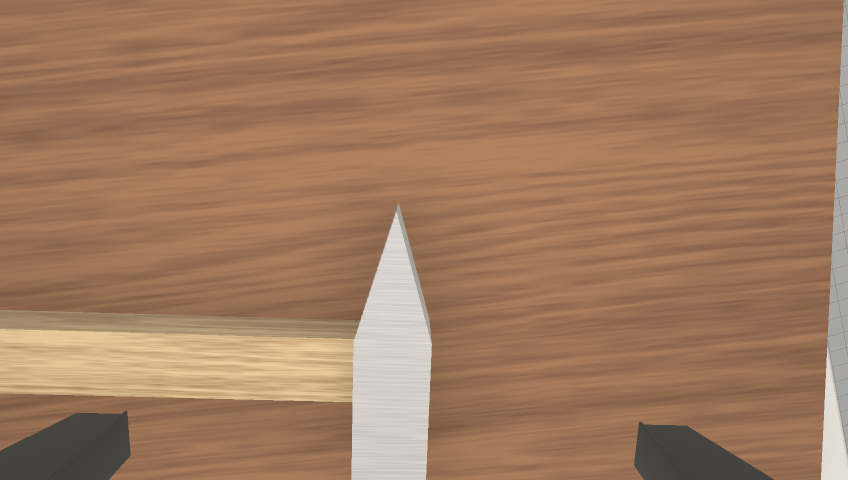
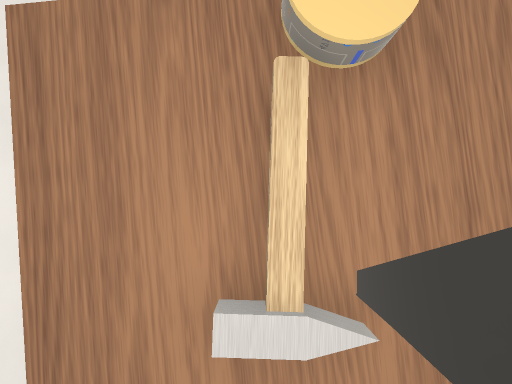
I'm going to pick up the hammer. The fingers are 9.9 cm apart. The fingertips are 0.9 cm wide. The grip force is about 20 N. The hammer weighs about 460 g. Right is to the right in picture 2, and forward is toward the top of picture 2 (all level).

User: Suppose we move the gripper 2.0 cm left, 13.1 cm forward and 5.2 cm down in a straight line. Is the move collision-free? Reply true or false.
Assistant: true
